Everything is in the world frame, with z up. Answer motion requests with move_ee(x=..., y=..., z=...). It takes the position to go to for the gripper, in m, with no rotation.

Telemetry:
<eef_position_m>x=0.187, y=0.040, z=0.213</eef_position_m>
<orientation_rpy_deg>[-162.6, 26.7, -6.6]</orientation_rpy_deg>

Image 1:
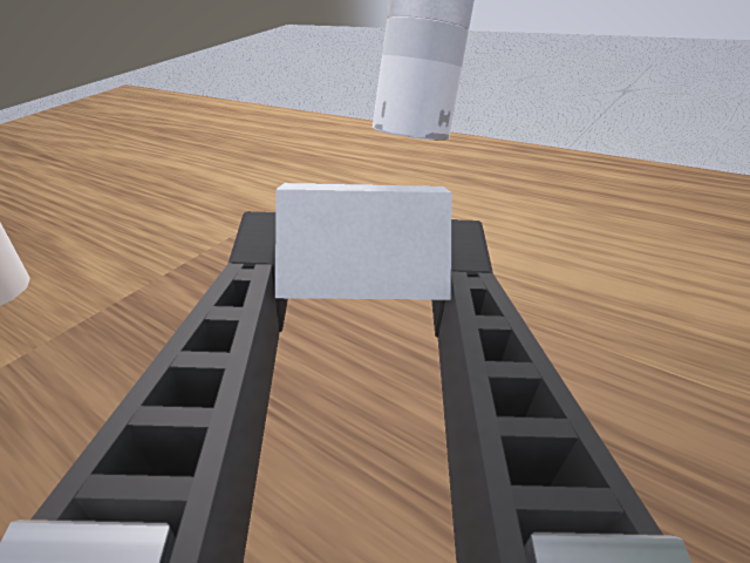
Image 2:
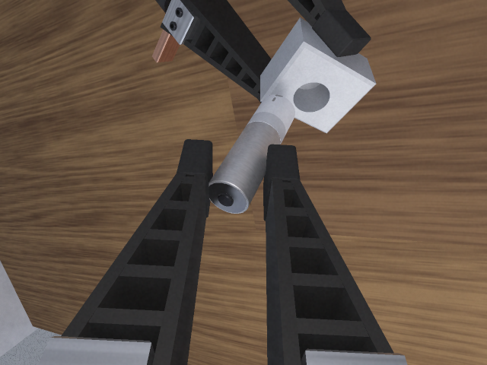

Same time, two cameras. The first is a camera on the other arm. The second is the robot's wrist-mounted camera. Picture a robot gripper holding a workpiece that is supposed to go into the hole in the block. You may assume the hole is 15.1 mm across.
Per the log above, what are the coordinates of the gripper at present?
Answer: x=0.187, y=0.040, z=0.213
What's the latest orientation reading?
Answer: [-162.6, 26.7, -6.6]
